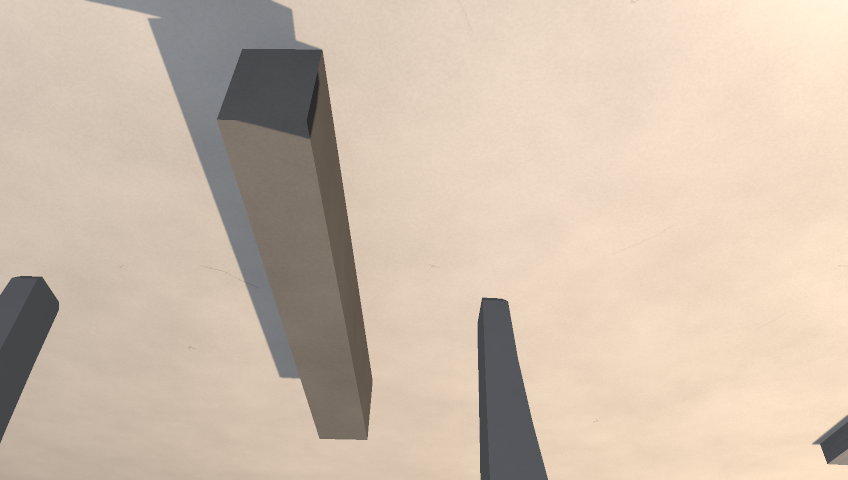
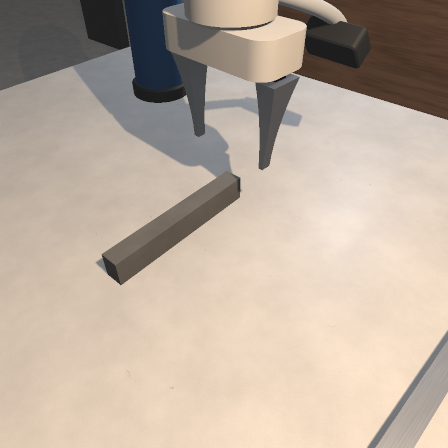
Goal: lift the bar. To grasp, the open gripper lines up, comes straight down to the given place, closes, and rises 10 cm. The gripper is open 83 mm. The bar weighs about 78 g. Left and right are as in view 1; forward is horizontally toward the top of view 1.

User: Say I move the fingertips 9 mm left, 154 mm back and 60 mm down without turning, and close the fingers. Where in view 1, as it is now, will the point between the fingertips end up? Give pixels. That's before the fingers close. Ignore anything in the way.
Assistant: (337, 390)

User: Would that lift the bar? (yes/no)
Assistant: yes
